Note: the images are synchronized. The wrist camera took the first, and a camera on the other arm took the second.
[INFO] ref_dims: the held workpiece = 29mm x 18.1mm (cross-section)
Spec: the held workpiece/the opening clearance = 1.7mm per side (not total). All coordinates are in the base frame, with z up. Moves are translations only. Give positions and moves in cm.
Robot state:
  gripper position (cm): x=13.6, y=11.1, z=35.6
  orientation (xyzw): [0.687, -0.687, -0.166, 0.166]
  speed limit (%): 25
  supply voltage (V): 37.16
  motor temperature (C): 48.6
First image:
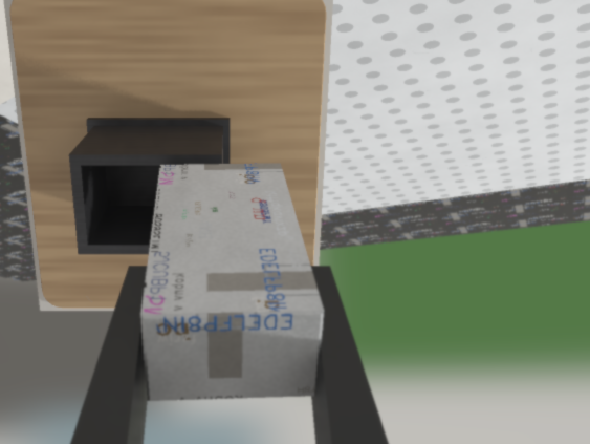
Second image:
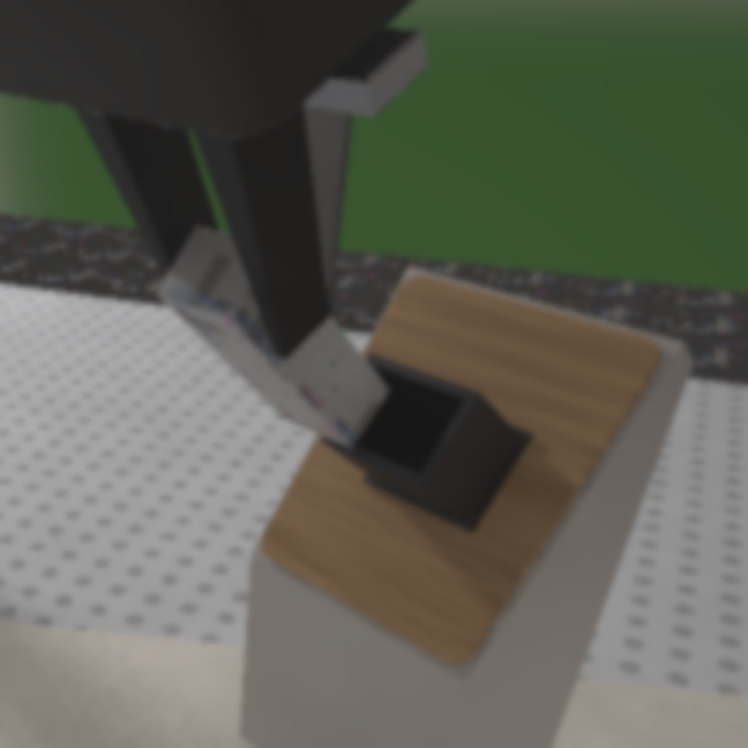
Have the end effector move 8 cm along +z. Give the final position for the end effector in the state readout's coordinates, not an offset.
x=13.6, y=11.1, z=43.6

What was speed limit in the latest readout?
25%
